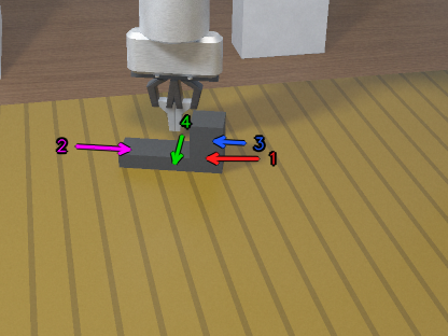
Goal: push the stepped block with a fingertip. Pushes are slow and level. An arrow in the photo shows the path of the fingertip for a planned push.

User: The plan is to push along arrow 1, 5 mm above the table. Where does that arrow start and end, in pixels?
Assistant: From [257, 158] to [208, 158]

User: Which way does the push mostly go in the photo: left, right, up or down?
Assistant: left

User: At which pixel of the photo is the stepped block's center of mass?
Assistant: [187, 146]

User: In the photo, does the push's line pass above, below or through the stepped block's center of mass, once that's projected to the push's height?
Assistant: Through it

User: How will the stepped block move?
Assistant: It slides along with almost no turn.
